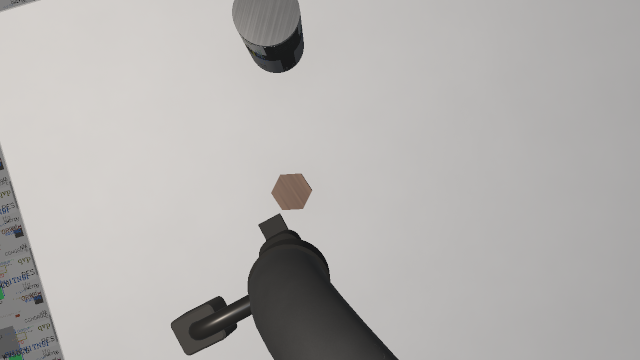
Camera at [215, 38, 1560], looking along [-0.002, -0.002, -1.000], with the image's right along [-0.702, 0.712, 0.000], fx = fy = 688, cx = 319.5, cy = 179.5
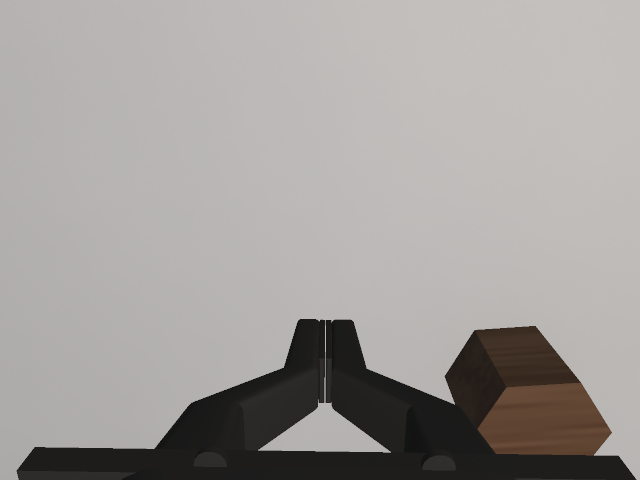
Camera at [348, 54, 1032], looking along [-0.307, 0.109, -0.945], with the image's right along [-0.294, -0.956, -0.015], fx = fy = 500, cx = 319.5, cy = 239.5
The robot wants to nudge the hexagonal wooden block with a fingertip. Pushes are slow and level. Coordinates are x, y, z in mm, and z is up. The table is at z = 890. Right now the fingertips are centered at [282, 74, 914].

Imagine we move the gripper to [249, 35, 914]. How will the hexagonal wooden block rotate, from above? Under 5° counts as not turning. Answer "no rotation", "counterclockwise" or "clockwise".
no rotation

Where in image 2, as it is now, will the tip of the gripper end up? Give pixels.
[494, 405]

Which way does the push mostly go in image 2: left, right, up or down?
right

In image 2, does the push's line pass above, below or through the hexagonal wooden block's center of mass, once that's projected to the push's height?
Through it

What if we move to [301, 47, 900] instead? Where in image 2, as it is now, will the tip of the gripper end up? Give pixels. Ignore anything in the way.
[397, 230]

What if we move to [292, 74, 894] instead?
[315, 275]

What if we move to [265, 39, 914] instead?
[465, 360]

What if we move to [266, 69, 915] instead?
[359, 386]

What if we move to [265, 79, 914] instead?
[325, 395]
